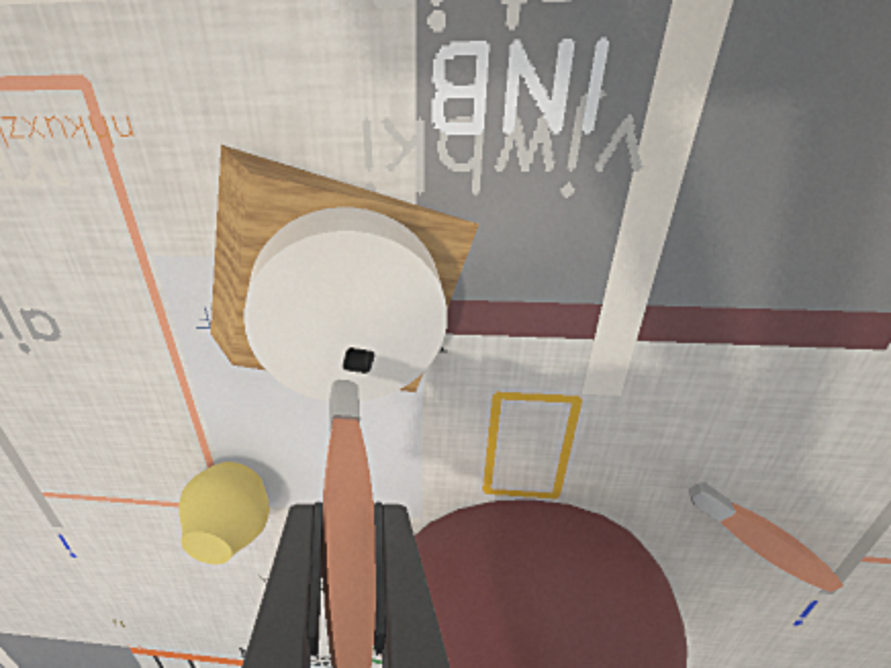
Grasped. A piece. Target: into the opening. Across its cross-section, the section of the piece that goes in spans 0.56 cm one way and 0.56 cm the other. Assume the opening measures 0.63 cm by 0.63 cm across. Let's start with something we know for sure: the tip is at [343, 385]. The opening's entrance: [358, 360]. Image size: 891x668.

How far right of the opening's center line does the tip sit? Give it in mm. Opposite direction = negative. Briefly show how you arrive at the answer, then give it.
Tip at [343, 385], opening at [358, 360]
Gap along the axis ≈ 10.2 mm
Pushed straight in, it lands at [342, 357]
Its miss has a component of 15.6 px left
Scale that way ≈ 4.39 px/mm
Offset = 15.6 / 4.39 = 3.6 mm
=> -3.6
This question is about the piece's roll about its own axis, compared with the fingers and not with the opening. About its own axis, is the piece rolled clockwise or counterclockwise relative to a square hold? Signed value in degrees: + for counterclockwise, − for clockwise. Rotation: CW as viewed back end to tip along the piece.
-9
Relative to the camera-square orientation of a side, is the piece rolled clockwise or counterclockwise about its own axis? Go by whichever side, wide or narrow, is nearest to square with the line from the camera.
clockwise
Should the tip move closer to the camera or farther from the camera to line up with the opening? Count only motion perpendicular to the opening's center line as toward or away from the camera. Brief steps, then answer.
Tip at [343, 385], opening at [358, 360]
Gap along the axis ≈ 10.2 mm
Pushed straight in, it lands at [342, 357]
Its miss has a component of 4.1 px closer to the camera
Scale that way ≈ 3.52 px/mm
Offset = 4.1 / 3.52 = 1.2 mm
=> farther
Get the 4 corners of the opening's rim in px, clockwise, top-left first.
[347, 347], [375, 351], [368, 373], [342, 369]
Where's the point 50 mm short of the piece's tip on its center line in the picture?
[350, 599]
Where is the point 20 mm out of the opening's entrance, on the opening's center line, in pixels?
[362, 420]
